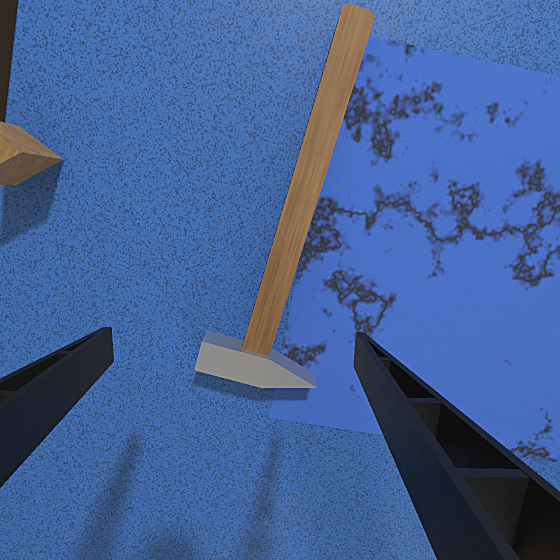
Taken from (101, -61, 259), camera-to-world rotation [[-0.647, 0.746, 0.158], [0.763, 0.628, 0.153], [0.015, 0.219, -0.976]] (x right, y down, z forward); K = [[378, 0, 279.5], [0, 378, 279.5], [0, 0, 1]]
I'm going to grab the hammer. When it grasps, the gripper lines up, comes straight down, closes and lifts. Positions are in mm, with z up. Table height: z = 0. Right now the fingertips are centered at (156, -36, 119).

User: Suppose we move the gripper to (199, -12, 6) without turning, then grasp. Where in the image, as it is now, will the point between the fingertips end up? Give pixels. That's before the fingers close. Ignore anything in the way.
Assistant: (238, 348)

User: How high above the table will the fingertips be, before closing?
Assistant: 6 mm

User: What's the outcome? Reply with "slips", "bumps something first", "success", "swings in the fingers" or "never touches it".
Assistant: success
